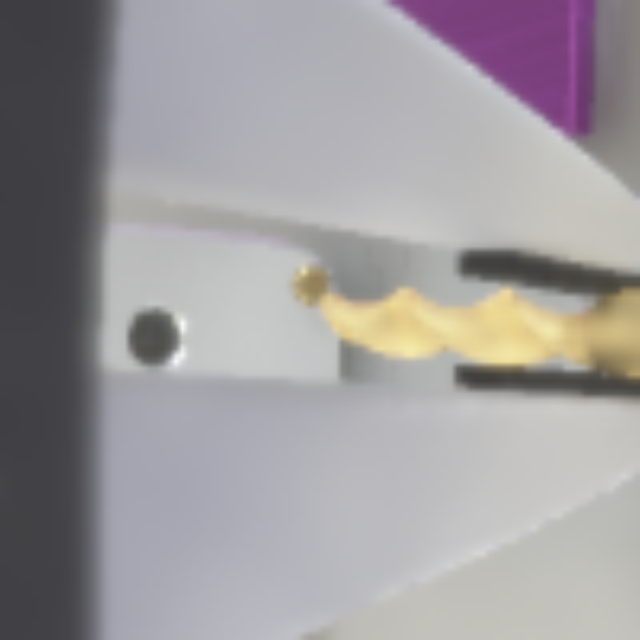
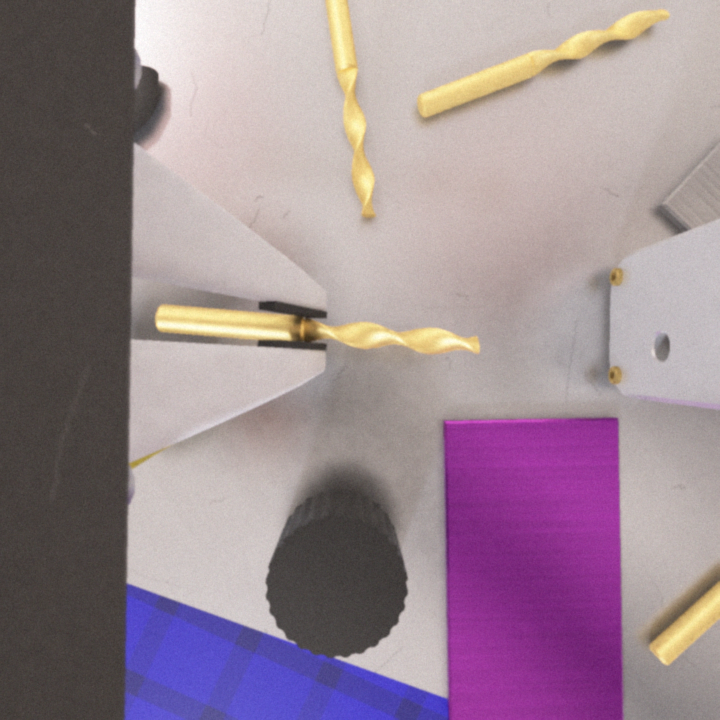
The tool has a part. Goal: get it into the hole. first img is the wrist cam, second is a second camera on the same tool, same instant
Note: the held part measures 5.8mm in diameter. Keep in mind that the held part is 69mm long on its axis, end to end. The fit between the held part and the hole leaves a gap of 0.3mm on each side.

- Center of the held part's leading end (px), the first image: (343, 318)
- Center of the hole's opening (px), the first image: (157, 337)
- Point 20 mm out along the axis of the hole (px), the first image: (241, 330)
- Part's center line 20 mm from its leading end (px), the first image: (469, 325)
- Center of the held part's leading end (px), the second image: (477, 345)
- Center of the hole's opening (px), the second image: (660, 347)
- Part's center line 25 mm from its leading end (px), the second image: (363, 335)
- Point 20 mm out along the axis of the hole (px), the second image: (570, 345)
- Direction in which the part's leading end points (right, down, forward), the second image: [1.00, 0.08, 0.04]
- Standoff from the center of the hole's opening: 41.0 mm
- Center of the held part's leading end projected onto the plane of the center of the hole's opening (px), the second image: (662, 347)
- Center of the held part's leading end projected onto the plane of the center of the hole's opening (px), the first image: (150, 335)

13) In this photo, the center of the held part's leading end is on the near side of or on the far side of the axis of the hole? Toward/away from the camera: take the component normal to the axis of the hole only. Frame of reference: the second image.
Near side

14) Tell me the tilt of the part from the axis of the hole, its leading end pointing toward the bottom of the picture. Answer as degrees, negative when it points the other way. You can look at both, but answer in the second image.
4

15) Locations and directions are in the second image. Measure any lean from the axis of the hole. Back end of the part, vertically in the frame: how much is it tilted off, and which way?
4°, up

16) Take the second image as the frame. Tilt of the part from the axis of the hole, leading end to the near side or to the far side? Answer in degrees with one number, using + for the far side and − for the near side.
1

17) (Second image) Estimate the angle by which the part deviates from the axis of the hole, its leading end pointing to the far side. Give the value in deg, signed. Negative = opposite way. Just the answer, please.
1

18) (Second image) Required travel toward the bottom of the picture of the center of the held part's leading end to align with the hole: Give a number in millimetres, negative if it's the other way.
-0.2

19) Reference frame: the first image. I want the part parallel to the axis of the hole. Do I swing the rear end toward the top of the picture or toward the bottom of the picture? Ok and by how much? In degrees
4 degrees up

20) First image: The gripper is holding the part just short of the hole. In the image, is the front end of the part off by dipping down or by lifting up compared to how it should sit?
up

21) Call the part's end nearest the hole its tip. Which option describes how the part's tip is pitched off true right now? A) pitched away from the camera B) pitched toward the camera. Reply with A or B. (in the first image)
A
